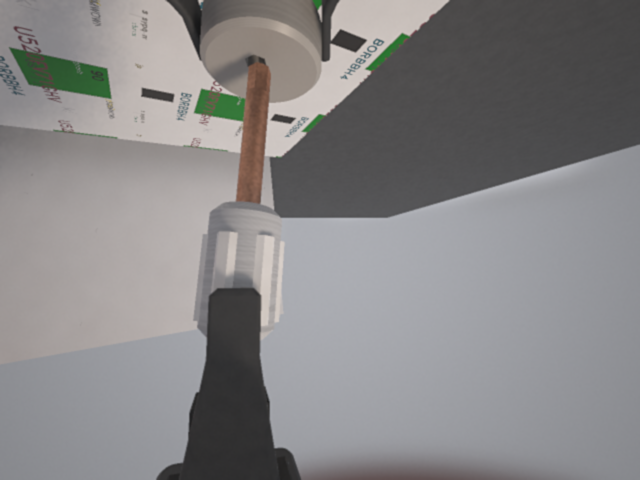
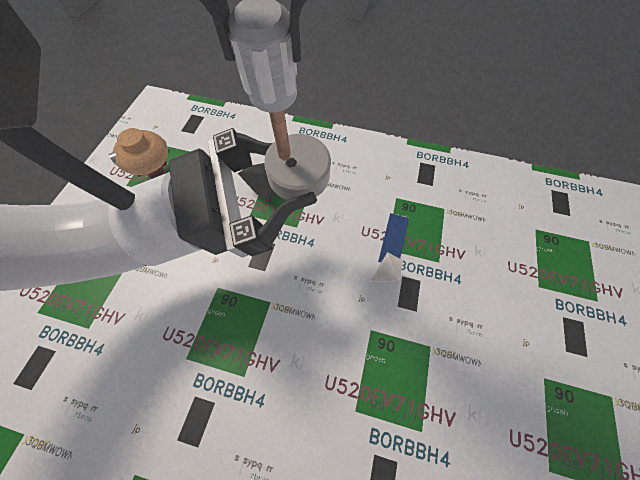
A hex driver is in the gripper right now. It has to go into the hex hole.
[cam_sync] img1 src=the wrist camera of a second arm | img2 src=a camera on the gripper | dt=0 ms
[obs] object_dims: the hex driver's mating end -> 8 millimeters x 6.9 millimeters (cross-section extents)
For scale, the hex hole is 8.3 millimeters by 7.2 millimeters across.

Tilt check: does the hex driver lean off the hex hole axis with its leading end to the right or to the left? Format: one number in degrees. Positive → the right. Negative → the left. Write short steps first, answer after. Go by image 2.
Leading end at (285, 156)
50 mm back along its center line: (274, 98)
If it were straight, that would be at (275, 93)
The difference has a component of 2.0 px to the left
At about 2.05 px/mm, that's 2.0 / 2.05 = 1.0 mm
Its back end leans asin(1.0 / 50) = 1° that way, so its leading end points to the right
Answer: 1
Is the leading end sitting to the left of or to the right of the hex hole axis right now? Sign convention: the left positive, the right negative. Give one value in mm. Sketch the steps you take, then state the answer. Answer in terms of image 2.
Leading end at (285, 156), hex hole at (291, 162)
Gap along the axis ≈ 4.9 mm
Pushed straight in, it lands at (285, 160)
Its miss has a component of 5.2 px to the left
Scale that way ≈ 1.51 px/mm
Offset = 5.2 / 1.51 = 3.4 mm
Answer: 3.4
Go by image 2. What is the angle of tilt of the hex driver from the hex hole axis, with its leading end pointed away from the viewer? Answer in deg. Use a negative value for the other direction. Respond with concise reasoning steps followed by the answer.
If it were straight, the hex driver would be seen about 37° from end-on
It's seen about 33° from end-on
Its back end leans 37 - 33 = 4° toward the viewer, so its leading end points away from the viewer
Answer: 4
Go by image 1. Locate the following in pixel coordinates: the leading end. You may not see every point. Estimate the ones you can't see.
(260, 69)
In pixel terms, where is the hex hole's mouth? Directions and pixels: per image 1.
(256, 62)
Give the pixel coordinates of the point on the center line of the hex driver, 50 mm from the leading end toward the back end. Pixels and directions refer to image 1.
(247, 207)
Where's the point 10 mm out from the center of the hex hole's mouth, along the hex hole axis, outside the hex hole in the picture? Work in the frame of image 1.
(255, 88)
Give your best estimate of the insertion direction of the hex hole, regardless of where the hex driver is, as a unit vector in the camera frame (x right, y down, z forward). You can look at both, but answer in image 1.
[0.00, -0.99, 0.12]
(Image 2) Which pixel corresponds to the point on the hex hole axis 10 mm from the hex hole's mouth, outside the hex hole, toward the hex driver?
(289, 153)
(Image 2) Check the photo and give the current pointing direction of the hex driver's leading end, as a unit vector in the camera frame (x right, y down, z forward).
[0.00, 0.30, 0.95]
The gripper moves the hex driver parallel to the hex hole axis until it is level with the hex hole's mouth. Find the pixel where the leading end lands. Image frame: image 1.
(260, 56)
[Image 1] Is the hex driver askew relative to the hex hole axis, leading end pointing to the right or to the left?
Right
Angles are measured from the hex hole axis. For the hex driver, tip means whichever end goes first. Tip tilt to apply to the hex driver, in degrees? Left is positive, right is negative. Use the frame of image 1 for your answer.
+3°
